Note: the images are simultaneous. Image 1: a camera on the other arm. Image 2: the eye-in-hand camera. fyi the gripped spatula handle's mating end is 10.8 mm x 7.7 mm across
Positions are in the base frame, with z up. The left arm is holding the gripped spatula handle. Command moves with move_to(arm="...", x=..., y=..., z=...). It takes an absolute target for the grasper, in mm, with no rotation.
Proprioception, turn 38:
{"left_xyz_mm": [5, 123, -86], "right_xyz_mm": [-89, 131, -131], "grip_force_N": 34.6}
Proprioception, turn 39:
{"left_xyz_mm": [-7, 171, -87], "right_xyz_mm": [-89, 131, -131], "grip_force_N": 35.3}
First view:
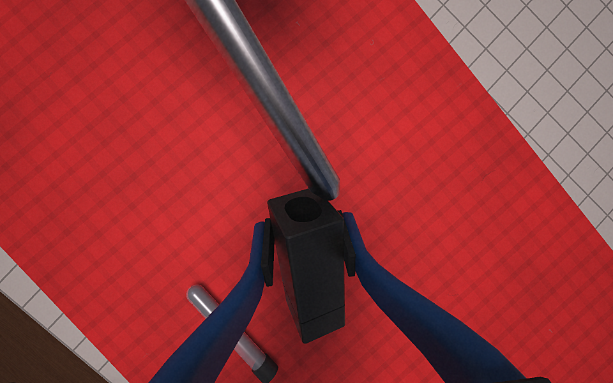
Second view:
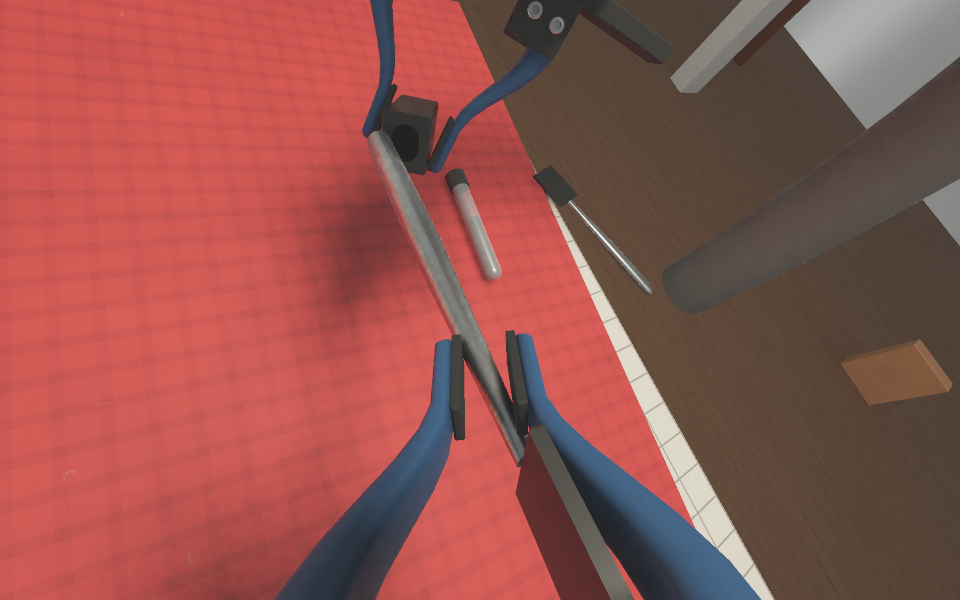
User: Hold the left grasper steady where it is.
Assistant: move_to(arm="left", x=-7, y=171, z=-87)

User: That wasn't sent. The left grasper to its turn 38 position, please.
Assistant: move_to(arm="left", x=5, y=123, z=-86)
